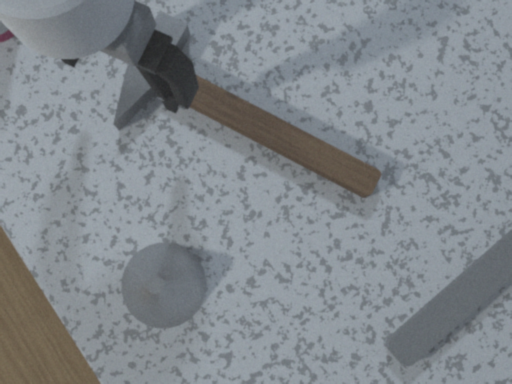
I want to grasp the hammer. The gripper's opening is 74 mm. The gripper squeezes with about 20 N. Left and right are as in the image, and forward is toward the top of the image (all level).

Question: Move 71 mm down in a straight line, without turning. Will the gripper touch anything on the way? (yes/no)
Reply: yes
